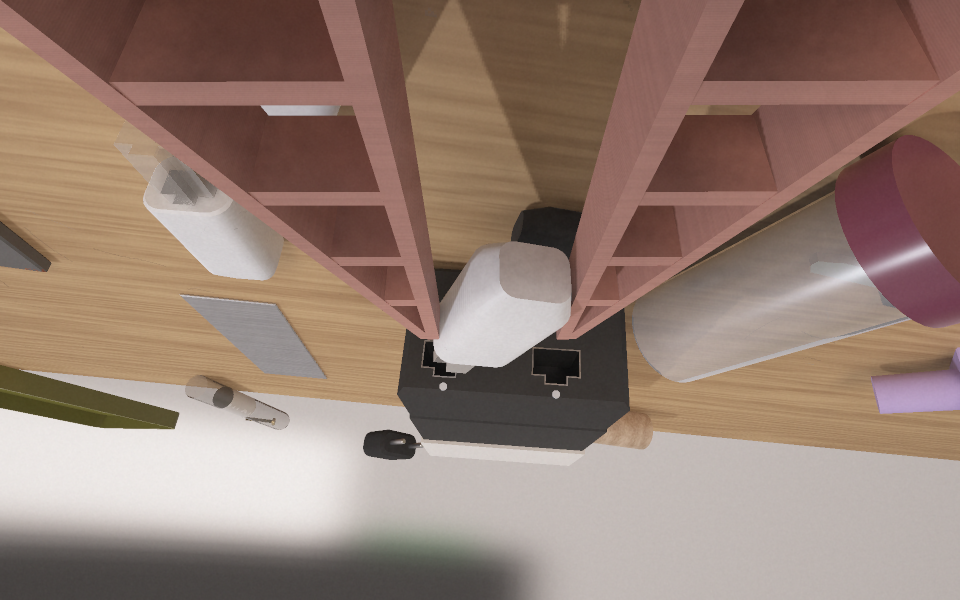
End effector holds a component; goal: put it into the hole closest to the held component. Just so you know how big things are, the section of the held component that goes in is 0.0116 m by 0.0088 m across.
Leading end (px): (456,351)
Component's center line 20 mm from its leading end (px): (480,327)
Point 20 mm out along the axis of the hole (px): (440,327)
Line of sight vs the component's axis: 22 degrees
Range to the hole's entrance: 13.2 cm
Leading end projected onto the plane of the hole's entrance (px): (457,358)
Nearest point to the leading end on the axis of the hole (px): (444,347)

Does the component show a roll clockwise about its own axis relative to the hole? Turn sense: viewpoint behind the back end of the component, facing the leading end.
No

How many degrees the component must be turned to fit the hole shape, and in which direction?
4° clockwise

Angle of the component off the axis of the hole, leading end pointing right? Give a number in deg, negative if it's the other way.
-17

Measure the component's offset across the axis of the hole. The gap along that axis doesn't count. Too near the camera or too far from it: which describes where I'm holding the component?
Too near the camera.

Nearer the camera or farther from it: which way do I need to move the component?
Farther from it.

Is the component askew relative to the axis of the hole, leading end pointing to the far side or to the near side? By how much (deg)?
6 degrees to the far side

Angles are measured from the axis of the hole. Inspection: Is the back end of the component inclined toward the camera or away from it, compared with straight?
The back end is inclined 6° toward the camera.
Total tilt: 18 degrees
